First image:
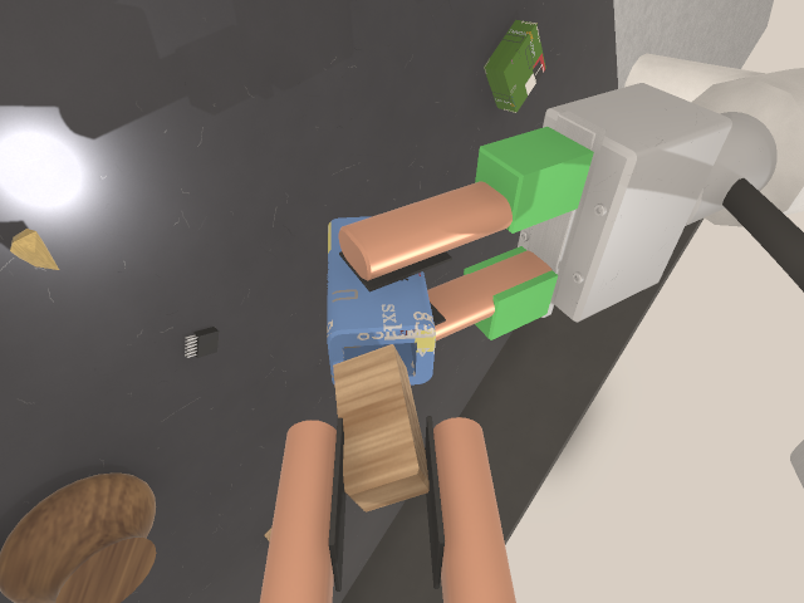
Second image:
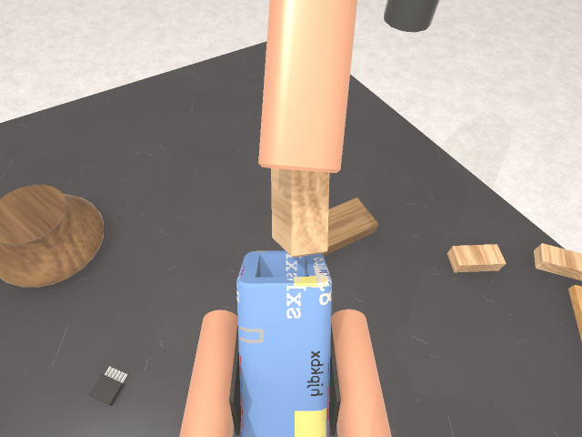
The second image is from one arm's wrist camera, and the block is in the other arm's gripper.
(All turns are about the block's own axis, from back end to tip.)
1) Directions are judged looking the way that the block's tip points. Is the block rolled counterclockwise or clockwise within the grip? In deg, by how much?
19.7° counterclockwise
